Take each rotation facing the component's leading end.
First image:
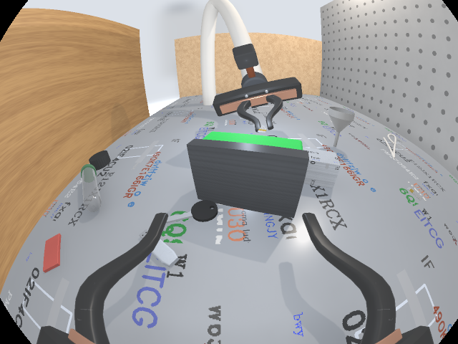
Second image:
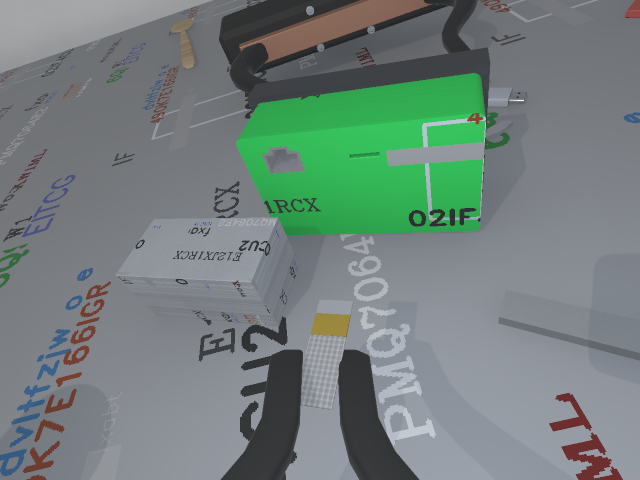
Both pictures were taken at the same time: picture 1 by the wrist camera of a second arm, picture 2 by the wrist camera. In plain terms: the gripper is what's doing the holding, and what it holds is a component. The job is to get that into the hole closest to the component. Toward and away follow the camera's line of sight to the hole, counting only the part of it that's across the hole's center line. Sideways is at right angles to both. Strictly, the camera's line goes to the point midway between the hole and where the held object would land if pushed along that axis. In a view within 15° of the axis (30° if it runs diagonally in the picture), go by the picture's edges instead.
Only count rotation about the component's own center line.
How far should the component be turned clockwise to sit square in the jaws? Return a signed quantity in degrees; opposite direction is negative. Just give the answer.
-16
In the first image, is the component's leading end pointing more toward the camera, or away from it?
Toward
